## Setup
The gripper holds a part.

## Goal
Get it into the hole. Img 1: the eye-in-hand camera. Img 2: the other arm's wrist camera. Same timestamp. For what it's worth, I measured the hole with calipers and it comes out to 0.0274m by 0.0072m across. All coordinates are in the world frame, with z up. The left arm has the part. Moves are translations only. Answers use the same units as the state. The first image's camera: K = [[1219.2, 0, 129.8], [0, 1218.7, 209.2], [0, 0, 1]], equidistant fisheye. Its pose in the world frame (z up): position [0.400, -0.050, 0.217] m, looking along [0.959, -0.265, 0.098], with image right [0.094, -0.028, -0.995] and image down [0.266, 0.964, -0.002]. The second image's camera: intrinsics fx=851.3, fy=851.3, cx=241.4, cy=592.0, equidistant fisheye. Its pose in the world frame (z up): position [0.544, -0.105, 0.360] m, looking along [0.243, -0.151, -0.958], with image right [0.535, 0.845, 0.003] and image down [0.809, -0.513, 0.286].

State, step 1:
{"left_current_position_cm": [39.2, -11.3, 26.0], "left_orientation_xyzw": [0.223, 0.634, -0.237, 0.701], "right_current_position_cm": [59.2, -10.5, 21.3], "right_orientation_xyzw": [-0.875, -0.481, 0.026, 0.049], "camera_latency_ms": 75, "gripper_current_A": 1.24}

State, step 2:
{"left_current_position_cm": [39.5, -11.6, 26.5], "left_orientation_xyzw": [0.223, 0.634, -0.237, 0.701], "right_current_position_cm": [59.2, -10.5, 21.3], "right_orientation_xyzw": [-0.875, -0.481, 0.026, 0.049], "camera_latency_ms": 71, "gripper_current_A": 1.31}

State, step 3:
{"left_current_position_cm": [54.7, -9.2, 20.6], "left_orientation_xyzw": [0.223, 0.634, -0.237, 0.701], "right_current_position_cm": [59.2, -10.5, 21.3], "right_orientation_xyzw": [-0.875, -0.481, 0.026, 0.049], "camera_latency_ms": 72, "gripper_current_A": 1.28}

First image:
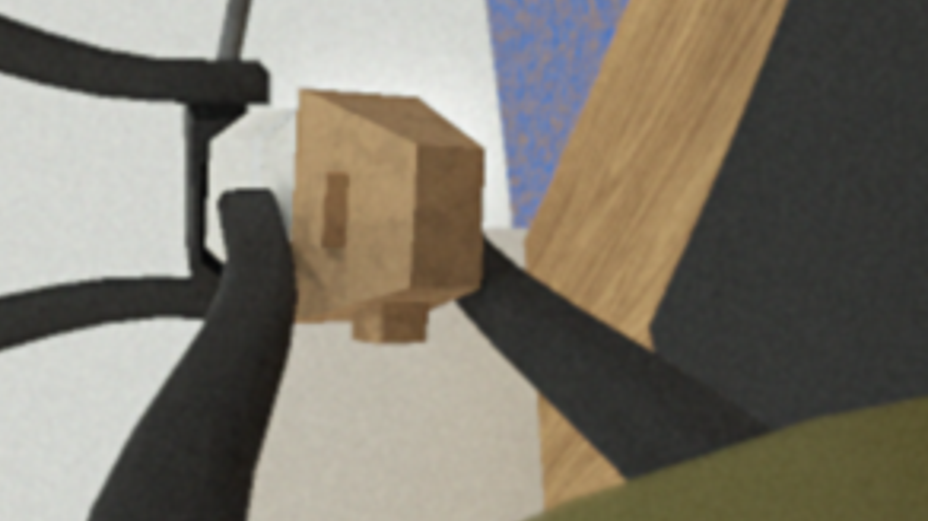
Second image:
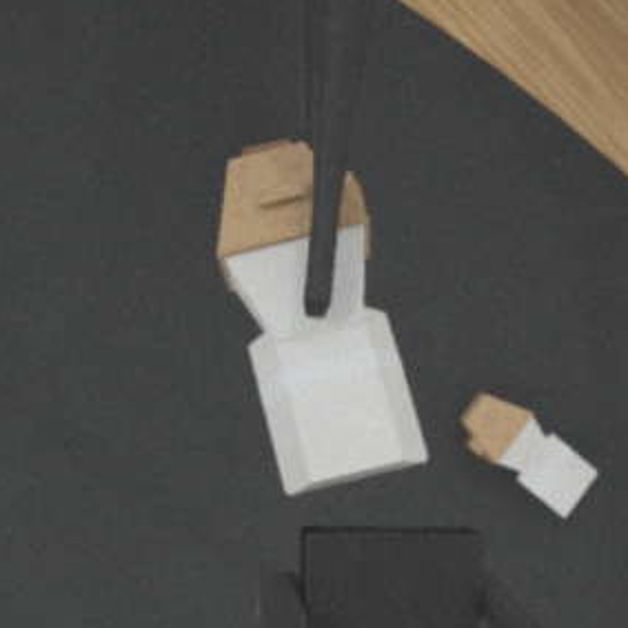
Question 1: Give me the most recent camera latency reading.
72 ms

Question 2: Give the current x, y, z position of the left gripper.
[54.7, -9.2, 20.6]

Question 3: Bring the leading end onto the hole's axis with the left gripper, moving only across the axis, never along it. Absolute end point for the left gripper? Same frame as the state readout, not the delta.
[55.0, -8.7, 20.6]

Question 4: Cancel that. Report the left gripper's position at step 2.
[39.5, -11.6, 26.5]
